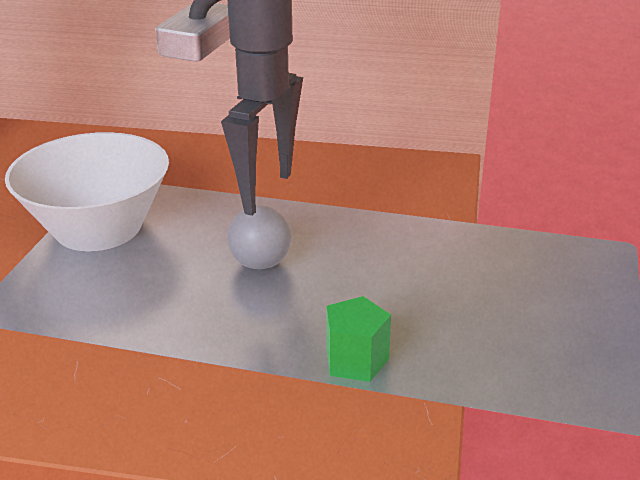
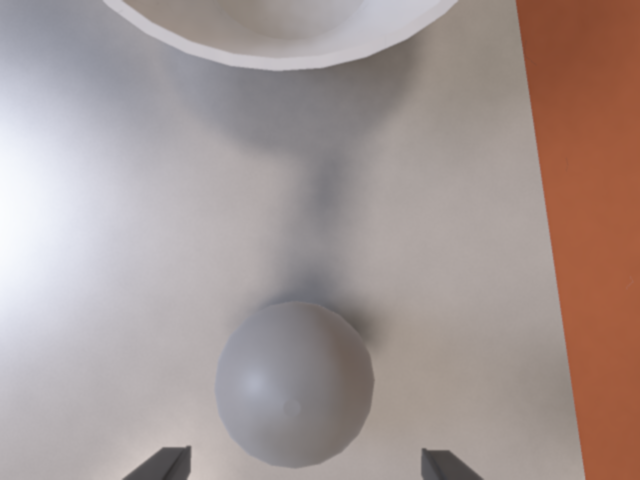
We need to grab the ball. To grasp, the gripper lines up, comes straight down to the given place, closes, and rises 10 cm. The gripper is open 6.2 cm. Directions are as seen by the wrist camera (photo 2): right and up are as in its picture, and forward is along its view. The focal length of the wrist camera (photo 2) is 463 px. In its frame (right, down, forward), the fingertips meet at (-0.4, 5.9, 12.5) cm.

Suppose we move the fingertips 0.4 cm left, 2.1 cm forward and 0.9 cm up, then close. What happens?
It slips out of the fingers as they lift.
